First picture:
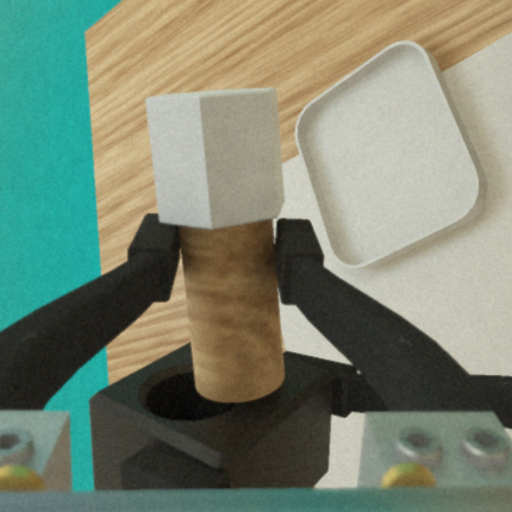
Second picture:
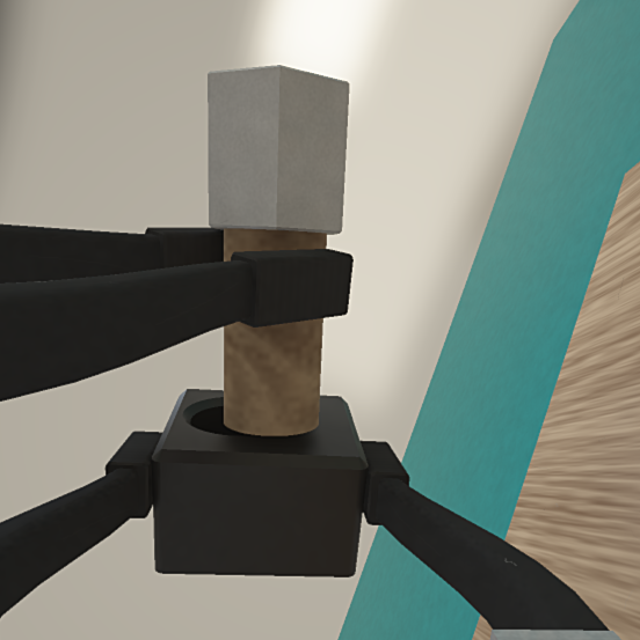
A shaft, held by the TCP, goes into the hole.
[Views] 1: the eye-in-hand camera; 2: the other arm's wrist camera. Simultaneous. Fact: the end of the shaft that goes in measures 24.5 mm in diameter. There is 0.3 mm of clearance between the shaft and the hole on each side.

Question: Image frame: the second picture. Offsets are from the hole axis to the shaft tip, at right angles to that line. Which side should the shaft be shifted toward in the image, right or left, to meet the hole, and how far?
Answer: Left, 9.0 mm
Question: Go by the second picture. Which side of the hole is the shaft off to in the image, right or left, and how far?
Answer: Right, 9.0 mm
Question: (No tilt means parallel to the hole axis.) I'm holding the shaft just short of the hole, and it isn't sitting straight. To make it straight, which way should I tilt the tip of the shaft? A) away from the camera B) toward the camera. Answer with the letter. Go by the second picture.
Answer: A
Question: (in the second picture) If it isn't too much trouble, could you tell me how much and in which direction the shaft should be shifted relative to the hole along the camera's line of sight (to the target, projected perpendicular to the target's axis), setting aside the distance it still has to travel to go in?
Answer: 9.2 mm away from the camera
